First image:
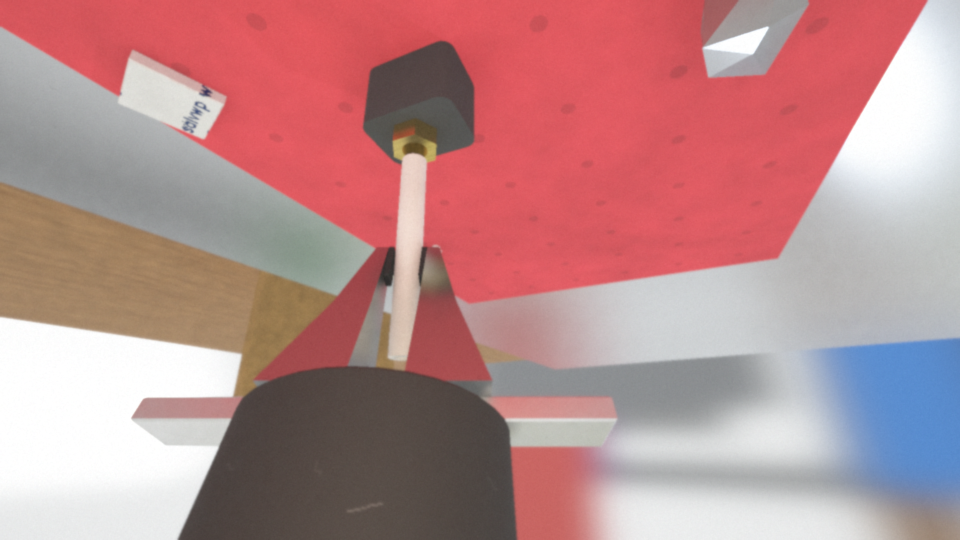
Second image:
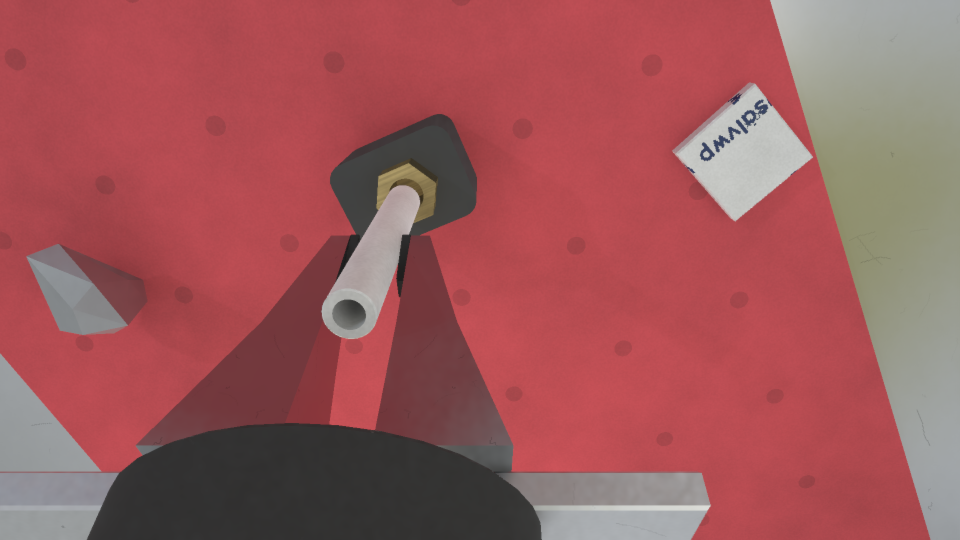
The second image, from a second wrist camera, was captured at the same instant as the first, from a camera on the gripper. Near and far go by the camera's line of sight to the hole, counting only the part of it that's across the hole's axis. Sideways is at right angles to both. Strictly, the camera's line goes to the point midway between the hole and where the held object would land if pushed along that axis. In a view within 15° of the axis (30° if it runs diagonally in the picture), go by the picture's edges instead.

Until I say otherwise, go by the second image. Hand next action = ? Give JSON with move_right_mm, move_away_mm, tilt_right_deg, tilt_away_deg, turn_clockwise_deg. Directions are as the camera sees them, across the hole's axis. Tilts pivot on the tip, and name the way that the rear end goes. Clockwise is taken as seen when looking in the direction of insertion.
{"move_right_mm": 0.0, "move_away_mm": -0.4, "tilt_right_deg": 0, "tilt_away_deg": 0, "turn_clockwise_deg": 0}
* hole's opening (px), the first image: (414, 150)
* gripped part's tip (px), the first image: (414, 161)
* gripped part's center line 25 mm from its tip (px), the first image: (411, 217)
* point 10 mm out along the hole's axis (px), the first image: (413, 171)
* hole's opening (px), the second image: (406, 195)
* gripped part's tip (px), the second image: (403, 201)
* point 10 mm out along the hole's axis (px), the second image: (401, 204)
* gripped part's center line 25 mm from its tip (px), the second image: (391, 227)
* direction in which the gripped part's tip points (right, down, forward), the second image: [0.01, -0.35, 0.93]
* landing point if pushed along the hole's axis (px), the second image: (405, 196)
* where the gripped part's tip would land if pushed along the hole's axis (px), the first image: (415, 150)
